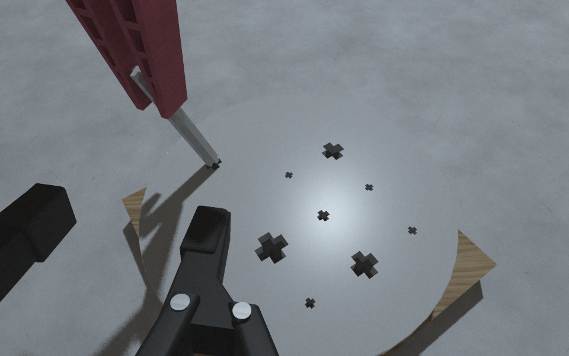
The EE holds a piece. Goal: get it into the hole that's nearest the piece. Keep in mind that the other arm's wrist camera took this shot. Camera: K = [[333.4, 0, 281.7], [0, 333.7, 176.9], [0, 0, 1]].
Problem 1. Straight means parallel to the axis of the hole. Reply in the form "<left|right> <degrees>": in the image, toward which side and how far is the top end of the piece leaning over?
left 15.6
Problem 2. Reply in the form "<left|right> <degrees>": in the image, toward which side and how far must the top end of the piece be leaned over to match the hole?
right 15.6
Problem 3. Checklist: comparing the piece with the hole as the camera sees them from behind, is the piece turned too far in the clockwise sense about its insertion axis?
No
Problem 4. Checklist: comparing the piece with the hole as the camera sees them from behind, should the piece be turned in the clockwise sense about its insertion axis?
Yes
